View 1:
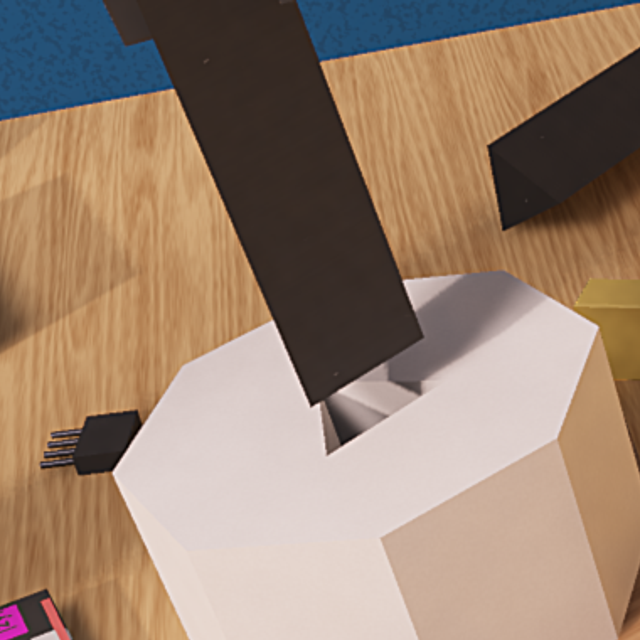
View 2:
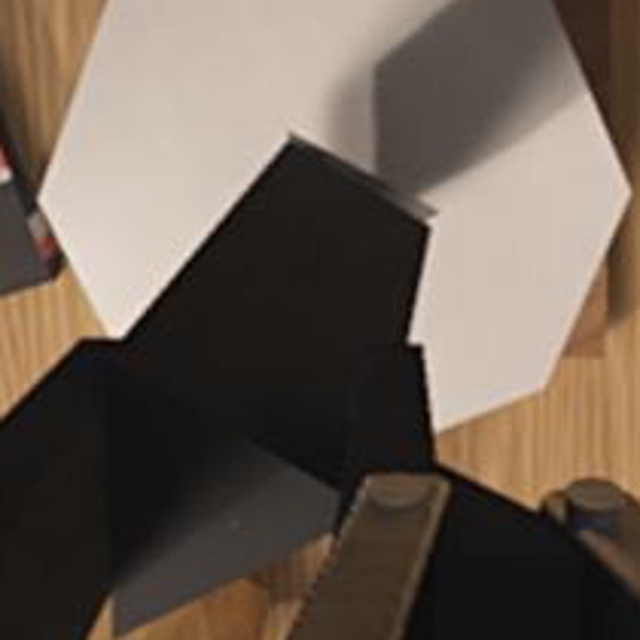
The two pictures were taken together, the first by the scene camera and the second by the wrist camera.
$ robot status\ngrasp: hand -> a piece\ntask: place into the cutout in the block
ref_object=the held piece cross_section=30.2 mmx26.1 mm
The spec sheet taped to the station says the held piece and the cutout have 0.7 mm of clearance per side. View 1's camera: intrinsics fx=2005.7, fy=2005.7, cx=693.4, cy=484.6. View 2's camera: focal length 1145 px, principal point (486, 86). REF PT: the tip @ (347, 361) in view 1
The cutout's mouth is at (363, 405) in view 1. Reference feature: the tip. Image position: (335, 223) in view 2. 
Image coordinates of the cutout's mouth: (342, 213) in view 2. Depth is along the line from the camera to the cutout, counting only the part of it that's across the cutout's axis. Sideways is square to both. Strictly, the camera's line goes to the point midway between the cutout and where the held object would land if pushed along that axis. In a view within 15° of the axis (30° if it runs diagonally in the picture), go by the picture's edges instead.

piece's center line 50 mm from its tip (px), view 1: (264, 157)
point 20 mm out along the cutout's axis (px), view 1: (334, 328)
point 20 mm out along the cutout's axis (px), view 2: (329, 248)
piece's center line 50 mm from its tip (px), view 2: (282, 331)
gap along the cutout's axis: 10.7 mm
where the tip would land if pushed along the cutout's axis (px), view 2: (341, 206)
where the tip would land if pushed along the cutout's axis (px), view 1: (362, 402)
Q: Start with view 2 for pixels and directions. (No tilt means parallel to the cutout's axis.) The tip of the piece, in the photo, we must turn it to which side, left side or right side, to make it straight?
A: left
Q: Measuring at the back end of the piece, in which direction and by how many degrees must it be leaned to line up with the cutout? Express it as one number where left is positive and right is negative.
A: -2.1°
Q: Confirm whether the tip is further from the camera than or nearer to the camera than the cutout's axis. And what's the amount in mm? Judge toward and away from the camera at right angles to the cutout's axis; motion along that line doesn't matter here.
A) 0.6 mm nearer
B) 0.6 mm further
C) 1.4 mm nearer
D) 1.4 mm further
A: C
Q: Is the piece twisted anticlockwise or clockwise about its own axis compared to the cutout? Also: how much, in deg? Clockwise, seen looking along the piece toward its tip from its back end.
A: clockwise, 2.1 deg
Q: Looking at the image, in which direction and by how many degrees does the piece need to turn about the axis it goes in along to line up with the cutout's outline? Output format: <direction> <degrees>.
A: counterclockwise 2.1
